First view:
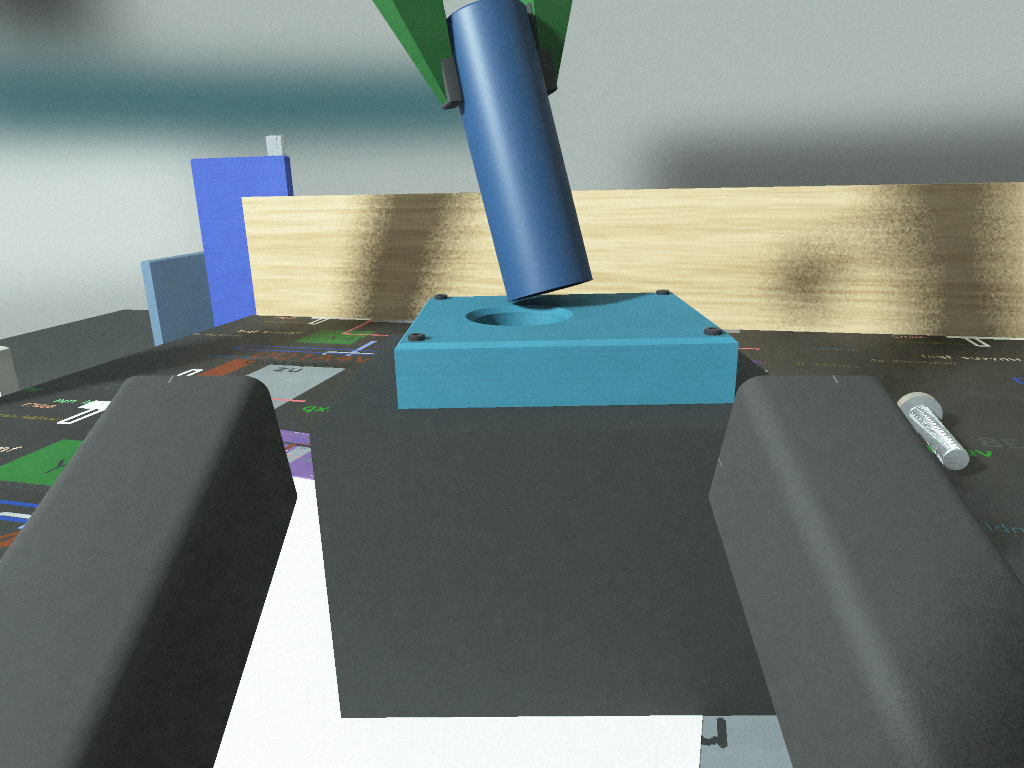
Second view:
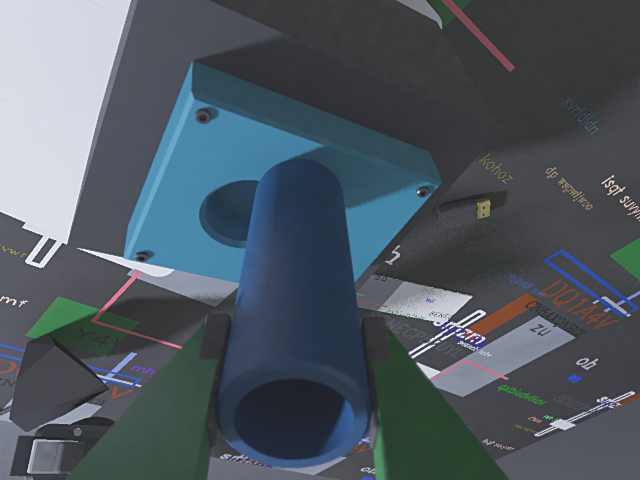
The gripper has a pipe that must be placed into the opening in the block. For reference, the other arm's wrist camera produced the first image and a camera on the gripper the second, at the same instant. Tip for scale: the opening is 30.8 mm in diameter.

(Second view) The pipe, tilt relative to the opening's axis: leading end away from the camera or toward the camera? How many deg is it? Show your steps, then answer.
If it were straight, the pipe would be seen about 44° from end-on
It's seen about 27° from end-on
Its back end leans 44 - 27 = 17° toward the camera, so its leading end points away from the camera
Answer: away, 17°

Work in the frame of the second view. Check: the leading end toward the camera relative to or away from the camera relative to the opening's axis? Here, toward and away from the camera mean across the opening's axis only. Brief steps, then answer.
The second view: leading end at (299, 200), opening at (248, 216)
The first view: leading end at (550, 290), opening at (519, 314)
Let g be the gap along the axis, d the offset away from the second view's camera, and s the offset to the right in the second view
s ≈ 18.1 mm
In the second view it looks -4.5 mm out along the axis: 0.71 g + 0.71 d - 0.05 s = -4.5
In the first view it looks 8.0 mm out along the axis: 0.98 g - 0.17 d + 0.09 s = 8.0
Solving: g = 4.8 mm, d = -9.9 mm
Answer: toward

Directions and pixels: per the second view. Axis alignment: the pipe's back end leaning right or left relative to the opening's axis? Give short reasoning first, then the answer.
Leading end at (299, 200)
50 mm back along its center line: (297, 287)
If it were straight, that would be at (318, 323)
The difference has a component of 19.2 px left
At about 3.72 px/mm, that's 19.2 / 3.72 = 5.2 mm
Its back end leans asin(5.2 / 50) = 6° that way, so its leading end points right
Answer: left

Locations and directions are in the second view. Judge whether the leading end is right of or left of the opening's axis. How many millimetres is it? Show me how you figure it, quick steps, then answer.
Leading end at (299, 200), opening at (248, 216)
Gap along the axis ≈ 4.7 mm
Pushed straight in, it lands at (298, 190)
Its miss has a component of 51.7 px right
Scale that way ≈ 2.86 px/mm
Offset = 51.7 / 2.86 = 18.1 mm
Answer: right, 18.1 mm
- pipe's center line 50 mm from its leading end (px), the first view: (514, 147)
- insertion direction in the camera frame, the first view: [0.02, 0.96, 0.29]
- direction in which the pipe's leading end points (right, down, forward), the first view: [0.25, 0.97, 0.08]
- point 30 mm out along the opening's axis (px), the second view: (253, 282)
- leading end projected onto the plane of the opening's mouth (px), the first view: (550, 304)
